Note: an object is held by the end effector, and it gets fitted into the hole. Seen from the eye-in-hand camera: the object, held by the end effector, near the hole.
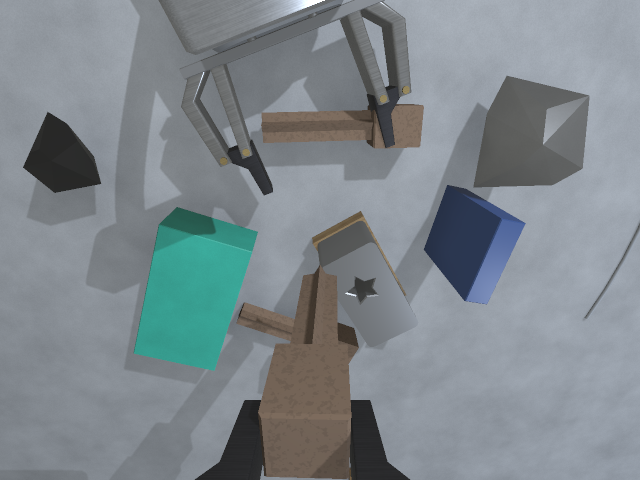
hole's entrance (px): (362, 289)
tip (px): (320, 280)
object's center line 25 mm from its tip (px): (318, 303)
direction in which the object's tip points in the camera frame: [0.03, -0.36, 0.93]
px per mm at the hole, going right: 1.4
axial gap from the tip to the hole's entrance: 30.0 mm
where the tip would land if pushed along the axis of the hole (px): (317, 257)
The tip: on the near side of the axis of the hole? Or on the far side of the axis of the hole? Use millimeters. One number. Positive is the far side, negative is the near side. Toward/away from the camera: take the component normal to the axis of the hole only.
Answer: -32.8
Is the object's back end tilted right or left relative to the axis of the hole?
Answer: left
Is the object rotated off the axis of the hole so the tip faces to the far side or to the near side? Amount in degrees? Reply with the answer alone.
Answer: 4° to the far side
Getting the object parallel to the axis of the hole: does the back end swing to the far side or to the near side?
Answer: far side
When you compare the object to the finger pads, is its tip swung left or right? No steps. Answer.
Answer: right
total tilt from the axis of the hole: 6°
